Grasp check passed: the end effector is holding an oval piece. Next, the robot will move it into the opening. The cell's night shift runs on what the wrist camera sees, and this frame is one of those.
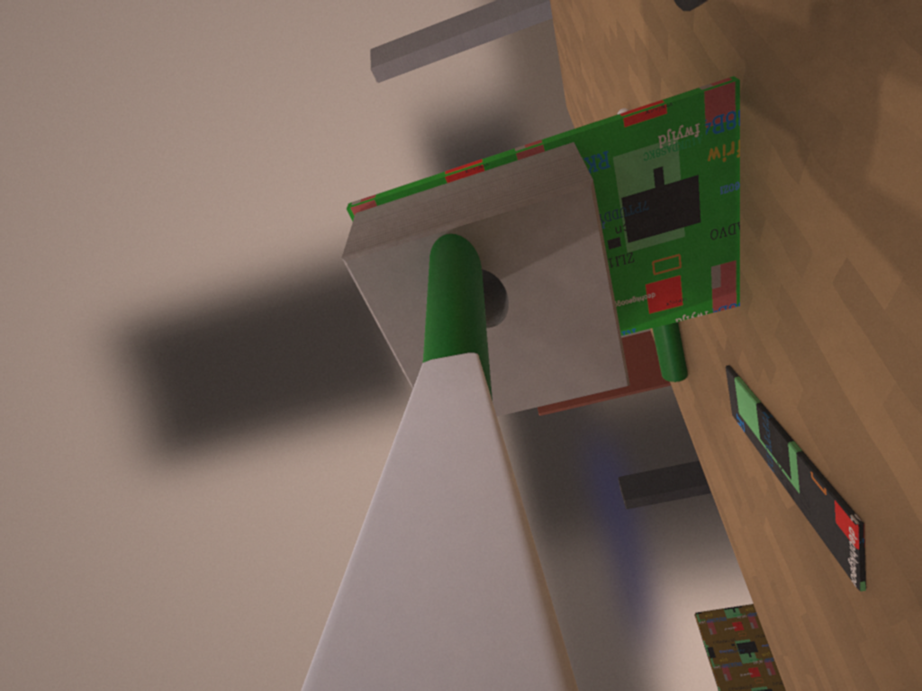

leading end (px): (455, 267)
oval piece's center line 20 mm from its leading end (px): (456, 298)
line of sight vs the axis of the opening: 34.6°
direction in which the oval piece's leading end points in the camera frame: [-0.01, -0.63, 0.77]

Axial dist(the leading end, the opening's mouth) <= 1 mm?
yes
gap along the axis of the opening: 0 mm
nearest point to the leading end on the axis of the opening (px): (482, 299)
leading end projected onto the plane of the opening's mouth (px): (455, 266)

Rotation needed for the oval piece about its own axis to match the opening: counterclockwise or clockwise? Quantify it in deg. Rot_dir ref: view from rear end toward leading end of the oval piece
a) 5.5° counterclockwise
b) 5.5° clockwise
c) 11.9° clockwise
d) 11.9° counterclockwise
a

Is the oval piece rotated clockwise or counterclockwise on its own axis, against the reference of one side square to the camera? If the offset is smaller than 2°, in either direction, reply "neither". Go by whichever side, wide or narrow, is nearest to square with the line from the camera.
counterclockwise

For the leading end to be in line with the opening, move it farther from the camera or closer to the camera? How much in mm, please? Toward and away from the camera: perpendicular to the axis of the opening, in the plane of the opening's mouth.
15 mm farther

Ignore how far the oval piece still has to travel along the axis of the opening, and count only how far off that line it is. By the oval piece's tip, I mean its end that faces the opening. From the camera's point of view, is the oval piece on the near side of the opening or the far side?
The near side.

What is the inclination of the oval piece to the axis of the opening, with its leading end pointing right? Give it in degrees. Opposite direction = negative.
0.0
